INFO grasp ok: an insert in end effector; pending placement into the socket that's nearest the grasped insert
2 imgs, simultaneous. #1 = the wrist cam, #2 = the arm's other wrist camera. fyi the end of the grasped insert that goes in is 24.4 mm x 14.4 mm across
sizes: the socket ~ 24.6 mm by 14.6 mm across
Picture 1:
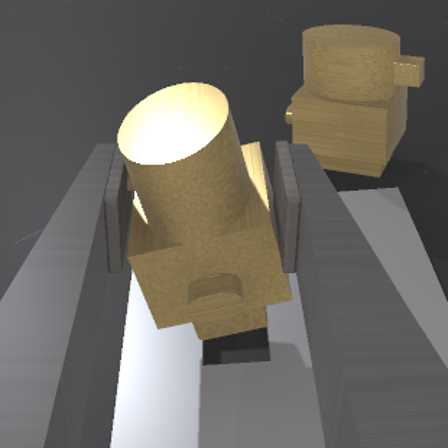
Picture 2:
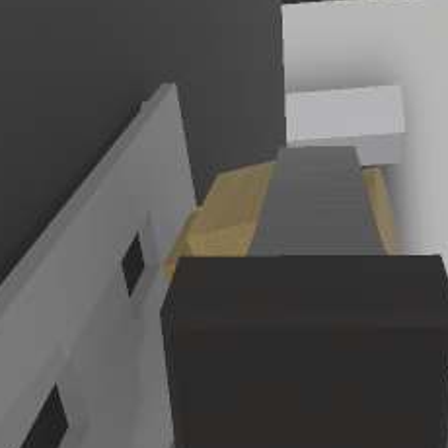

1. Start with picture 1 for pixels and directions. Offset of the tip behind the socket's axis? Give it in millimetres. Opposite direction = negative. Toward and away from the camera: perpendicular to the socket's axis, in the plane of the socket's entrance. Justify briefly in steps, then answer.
Picture 1: tip at (232, 297), socket at (234, 327)
Picture 2: tip at (187, 266), socket at (142, 263)
Let g be the gap along the axis, d the offset away from picture 1's camera, and s the offset to the right in picture 1
s ≈ -0.1 mm
In picture 1 it looks 6.4 mm out along the axis: 0.77 g + 0.63 d = 6.4
In picture 2 it looks 9.4 mm out along the axis: 0.96 g + 0.25 d + 0.14 s = 9.4
Solving: g = 10.5 mm, d = -2.7 mm
Final answer: -2.7
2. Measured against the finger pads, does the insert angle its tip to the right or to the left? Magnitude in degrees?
16 degrees right
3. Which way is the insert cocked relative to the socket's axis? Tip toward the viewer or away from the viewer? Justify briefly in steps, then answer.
If it were straight, the insert would be seen about 53° from end-on
It's seen about 51° from end-on
Its rear end leans 53 - 51 = 2° toward the viewer, so its tip points away from the viewer
Final answer: away
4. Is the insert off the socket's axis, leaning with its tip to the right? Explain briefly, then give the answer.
Tip at (232, 297)
30 mm back along its center line: (193, 182)
If it were straight, that would be at (223, 173)
The difference has a component of 30.1 px to the left
At about 5.17 px/mm, that's 30.1 / 5.17 = 5.8 mm
Its rear end leans asin(5.8 / 30) = 11° that way, so its tip points to the right
Final answer: yes
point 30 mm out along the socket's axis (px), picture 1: (226, 212)
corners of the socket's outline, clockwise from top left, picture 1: (202, 296), (263, 292), (271, 360), (202, 365)
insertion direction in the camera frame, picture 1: [0.08, 0.90, 0.44]
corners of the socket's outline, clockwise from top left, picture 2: (149, 209), (160, 265), (135, 323), (121, 262)
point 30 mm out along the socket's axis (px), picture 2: (279, 254)
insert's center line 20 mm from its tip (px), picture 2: (276, 247)
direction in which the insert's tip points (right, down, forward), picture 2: [-0.96, 0.22, 0.18]
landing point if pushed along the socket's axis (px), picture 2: (139, 269)
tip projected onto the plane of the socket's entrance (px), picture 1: (234, 334)
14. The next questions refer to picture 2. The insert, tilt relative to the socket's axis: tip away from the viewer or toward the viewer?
away
